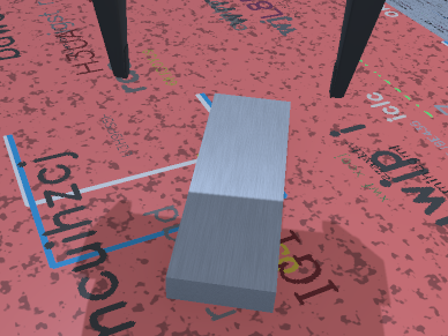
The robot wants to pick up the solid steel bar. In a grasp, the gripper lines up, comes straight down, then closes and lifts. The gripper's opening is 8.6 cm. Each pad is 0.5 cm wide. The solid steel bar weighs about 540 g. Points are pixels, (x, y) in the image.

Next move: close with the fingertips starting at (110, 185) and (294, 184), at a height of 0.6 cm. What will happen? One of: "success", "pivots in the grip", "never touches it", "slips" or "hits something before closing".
success
